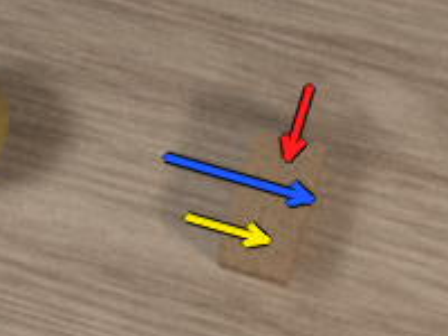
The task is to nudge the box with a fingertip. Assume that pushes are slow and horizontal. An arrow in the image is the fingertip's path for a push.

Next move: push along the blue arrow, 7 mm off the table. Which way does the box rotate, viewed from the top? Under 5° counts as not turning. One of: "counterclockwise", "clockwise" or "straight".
clockwise
